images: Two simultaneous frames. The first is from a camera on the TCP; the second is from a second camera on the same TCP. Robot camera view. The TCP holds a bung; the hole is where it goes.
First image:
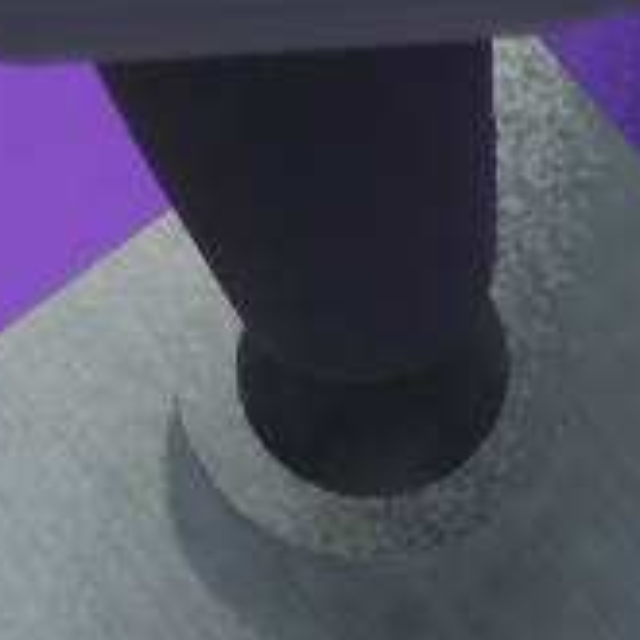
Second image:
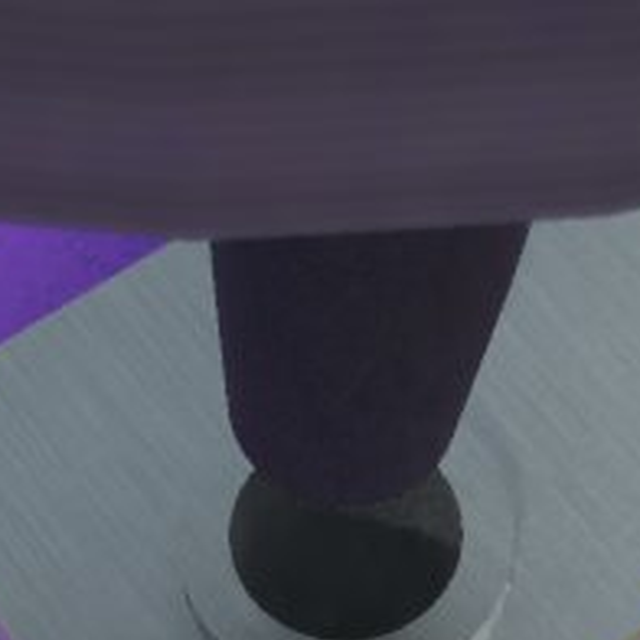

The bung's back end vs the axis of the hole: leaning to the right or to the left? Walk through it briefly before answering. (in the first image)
Tip at (359, 252)
20 mm back along its center line: (317, 102)
If it were straight, that would be at (345, 117)
The difference has a component of 27.1 px to the left
At about 20.04 px/mm, that's 27.1 / 20.04 = 1.4 mm
Its back end leans asin(1.4 / 20) = 4° that way, so its tip points to the right
Answer: Left
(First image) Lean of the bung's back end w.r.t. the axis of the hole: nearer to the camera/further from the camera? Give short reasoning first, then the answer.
If it were straight, the bung would be seen about 20° from end-on
It's seen about 23° from end-on
Its back end leans 23 - 20 = 3° further from the camera, so its tip points nearer to the camera
Answer: Further
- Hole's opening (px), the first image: (372, 363)
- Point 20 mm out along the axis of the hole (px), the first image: (362, 265)
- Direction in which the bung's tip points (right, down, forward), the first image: [0.09, 0.34, 0.93]
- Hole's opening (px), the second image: (346, 531)
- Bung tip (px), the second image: (343, 400)
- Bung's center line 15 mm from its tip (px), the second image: (357, 296)
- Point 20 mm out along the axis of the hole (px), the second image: (342, 416)
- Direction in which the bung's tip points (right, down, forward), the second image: [-0.13, 0.40, 0.91]
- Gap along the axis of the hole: 22.4 mm
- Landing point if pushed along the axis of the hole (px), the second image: (348, 531)
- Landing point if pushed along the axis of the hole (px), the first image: (370, 363)
